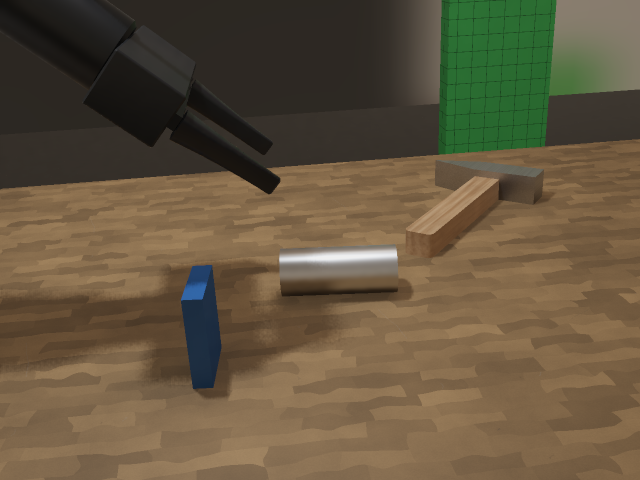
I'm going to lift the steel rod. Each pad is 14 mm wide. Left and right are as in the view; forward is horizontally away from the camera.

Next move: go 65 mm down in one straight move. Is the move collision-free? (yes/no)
yes
